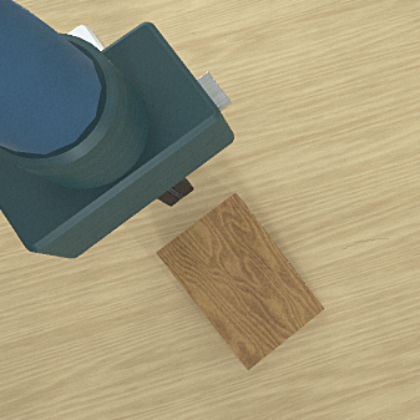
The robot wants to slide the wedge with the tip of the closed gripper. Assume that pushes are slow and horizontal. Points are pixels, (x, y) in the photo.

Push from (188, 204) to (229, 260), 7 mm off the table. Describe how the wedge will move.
It slides along with almost no turn.

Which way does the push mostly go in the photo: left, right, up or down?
down
